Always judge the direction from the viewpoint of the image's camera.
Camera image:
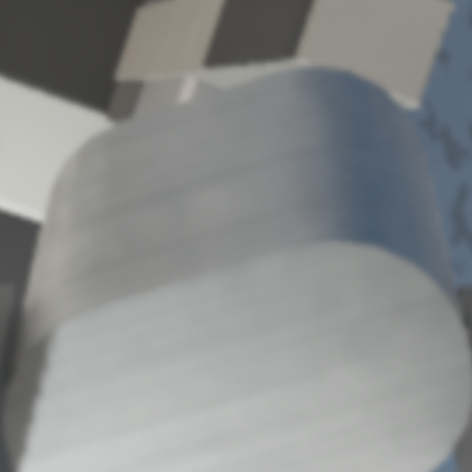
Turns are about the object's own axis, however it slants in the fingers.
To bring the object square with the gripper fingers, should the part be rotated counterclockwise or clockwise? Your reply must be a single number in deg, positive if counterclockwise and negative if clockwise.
-19
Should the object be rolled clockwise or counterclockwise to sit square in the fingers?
clockwise
